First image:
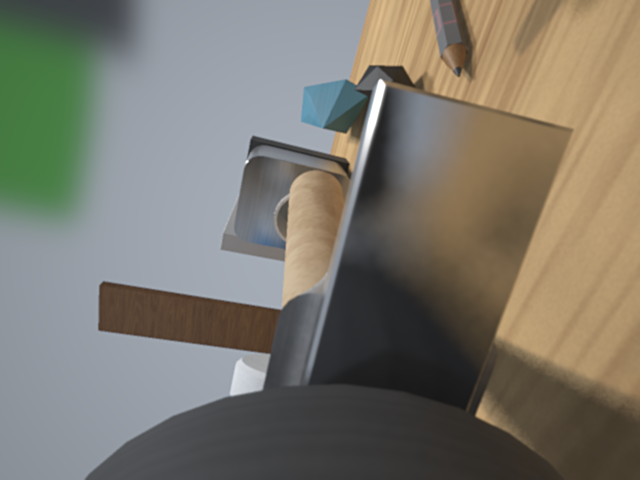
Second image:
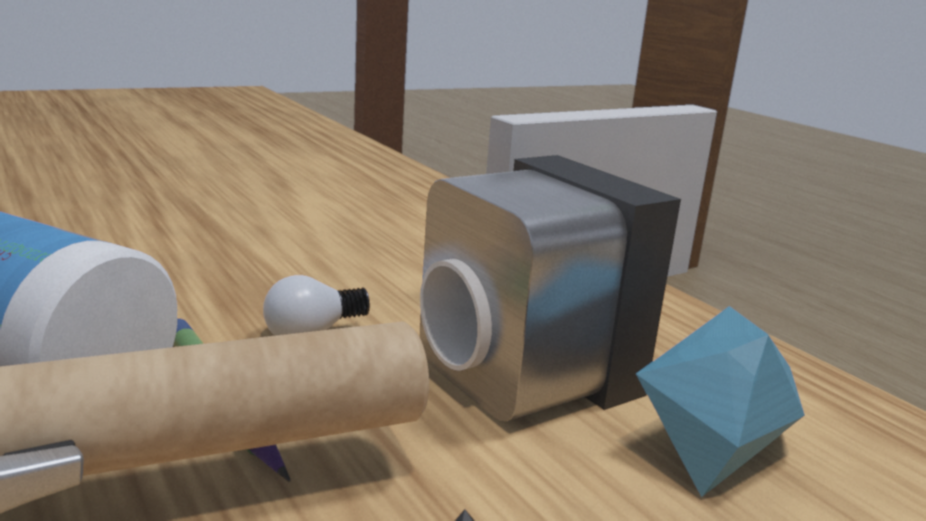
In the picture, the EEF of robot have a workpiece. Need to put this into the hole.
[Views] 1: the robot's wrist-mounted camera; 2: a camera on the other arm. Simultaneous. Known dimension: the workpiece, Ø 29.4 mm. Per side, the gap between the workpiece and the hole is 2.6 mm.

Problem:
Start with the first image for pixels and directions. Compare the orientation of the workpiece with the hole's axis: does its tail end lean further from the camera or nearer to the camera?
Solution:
further

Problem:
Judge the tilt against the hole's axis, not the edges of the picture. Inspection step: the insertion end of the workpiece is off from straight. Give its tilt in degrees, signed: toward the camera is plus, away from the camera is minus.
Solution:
10.6°

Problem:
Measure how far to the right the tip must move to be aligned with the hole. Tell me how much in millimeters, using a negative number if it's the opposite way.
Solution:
-10.8

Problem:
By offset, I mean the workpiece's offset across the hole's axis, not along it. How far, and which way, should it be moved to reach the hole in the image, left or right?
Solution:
10.8 mm left

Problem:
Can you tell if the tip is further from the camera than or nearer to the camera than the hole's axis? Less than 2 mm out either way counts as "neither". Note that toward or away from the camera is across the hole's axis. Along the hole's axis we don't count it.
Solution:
nearer

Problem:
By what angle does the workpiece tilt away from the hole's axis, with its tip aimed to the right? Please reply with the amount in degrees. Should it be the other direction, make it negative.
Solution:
4.3
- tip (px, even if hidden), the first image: (316, 193)
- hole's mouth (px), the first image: (302, 220)
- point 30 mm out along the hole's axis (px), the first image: (304, 238)
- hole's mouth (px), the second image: (448, 315)
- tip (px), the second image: (414, 370)
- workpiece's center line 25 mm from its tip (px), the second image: (330, 381)
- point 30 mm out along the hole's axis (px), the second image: (370, 332)
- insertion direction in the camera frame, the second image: [0.83, -0.14, 0.54]
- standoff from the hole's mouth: 30.4 mm
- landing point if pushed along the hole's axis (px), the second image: (496, 349)
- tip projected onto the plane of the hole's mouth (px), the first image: (312, 180)

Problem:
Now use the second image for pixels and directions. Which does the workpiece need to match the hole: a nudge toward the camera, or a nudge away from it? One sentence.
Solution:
It needs a nudge away from the camera.

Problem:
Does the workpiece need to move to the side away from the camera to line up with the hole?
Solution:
Yes

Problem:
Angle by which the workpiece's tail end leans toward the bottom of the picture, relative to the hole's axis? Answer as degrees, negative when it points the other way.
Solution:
-5.8

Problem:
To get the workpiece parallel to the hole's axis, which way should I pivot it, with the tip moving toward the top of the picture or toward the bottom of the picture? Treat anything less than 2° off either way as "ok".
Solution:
up
